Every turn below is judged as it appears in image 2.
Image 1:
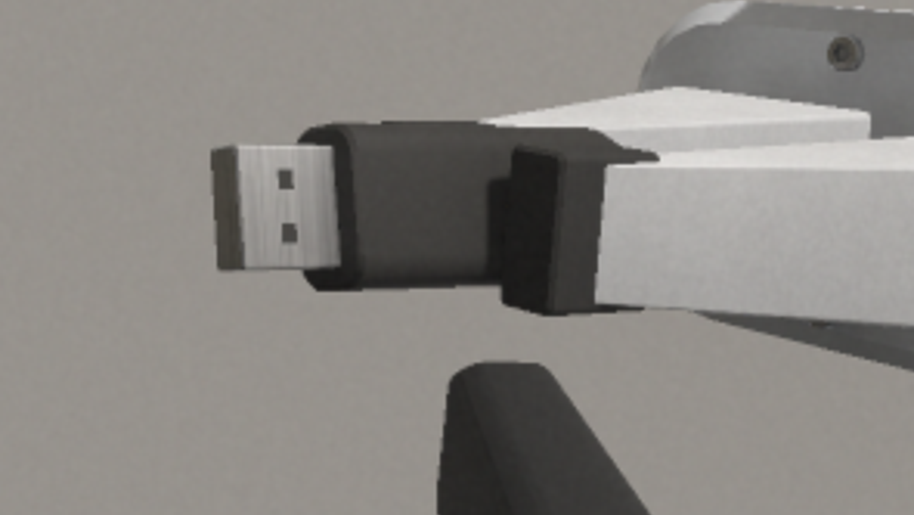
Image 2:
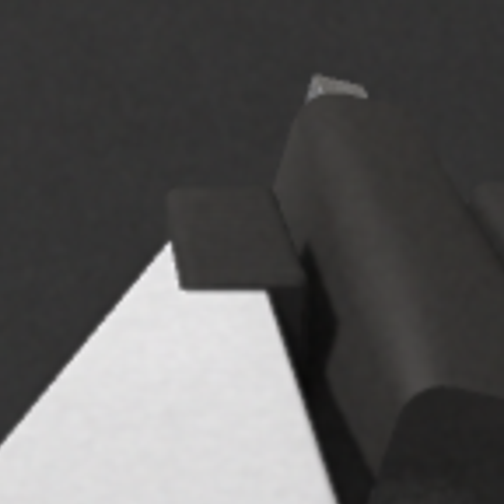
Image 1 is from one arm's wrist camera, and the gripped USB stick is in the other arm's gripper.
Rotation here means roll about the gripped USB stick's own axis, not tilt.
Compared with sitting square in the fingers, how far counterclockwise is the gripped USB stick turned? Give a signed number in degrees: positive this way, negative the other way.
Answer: -14
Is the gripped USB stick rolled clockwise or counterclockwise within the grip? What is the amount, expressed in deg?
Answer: 14° clockwise
